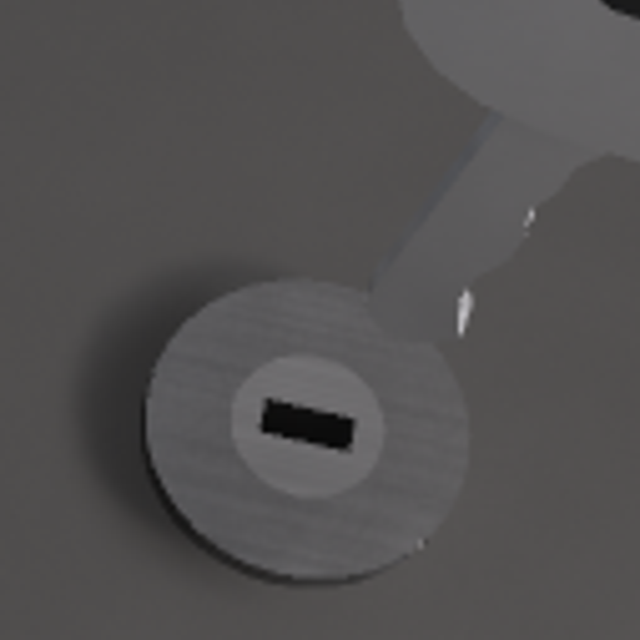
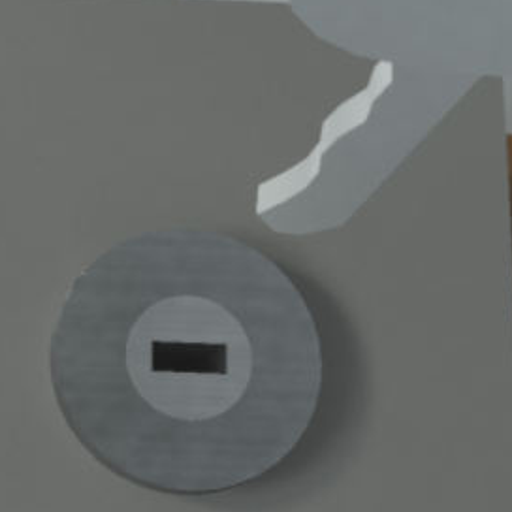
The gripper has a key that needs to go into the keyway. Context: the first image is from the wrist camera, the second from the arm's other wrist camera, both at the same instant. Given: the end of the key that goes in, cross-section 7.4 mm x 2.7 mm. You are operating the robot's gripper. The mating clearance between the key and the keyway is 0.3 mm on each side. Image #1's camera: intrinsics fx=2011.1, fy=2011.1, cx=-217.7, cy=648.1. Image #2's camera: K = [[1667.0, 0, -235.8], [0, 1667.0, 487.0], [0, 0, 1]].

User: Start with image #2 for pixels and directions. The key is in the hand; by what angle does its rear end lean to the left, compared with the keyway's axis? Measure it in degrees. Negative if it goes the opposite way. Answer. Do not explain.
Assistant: +2

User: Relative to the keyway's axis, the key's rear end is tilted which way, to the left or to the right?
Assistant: Left

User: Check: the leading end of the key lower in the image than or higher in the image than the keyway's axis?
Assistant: Higher

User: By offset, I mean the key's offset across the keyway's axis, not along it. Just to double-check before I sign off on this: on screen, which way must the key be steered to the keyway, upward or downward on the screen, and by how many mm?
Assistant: Downward, 5 mm

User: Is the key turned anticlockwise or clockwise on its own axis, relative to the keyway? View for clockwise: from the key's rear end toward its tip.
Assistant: Clockwise

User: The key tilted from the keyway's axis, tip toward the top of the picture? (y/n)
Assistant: No

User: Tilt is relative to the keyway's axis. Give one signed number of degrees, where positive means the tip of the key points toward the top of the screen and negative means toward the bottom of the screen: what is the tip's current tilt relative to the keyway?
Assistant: -3
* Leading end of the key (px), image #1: (403, 322)
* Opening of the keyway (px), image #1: (307, 425)
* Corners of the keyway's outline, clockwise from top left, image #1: (265, 398), (355, 419), (349, 453), (258, 431)
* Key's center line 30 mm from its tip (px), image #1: (569, 120)
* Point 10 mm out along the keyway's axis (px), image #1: (337, 377)
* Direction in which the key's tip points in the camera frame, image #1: [-0.02, 0.23, 0.97]
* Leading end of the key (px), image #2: (288, 219)
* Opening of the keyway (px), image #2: (189, 357)
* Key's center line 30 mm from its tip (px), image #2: (428, 52)
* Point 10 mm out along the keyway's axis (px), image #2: (220, 332)
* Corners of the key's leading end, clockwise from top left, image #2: (276, 203), (301, 206), (299, 235), (274, 231)
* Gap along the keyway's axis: 30 mm
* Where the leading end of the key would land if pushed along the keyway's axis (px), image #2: (184, 313)
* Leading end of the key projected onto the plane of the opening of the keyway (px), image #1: (302, 475)
